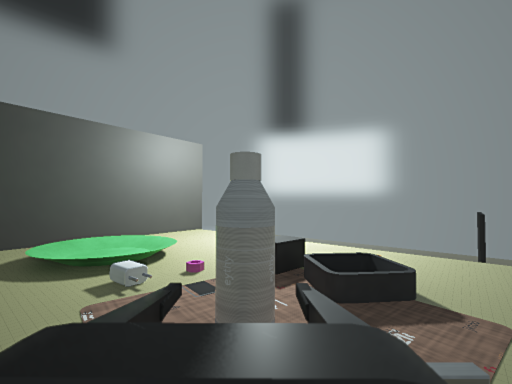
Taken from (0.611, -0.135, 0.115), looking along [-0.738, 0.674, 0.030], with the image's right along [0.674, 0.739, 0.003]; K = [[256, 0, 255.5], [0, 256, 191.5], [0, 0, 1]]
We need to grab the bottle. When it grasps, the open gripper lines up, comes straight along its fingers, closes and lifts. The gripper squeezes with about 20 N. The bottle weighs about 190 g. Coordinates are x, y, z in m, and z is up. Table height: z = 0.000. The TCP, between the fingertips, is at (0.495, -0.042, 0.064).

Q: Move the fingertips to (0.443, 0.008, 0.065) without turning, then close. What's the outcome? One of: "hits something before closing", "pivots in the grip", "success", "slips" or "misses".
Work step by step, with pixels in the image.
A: Open fingertips: (208, 258) and (284, 259)
Their height above the table: 0.065 m
Way in: clear.
The fingers overlap it by 0.019 m from their tips.
Width at the pads: 0.048 m
Once gripped, the pads press on it about 20° from head-on.
Weight: about 190 g
Center of mass: (245, 255)
The pads can hold that.
Answer: success

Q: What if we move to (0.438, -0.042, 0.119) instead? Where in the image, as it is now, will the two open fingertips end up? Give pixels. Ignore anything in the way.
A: (148, 195) and (235, 195)

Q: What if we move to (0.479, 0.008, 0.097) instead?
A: (235, 224) and (321, 224)
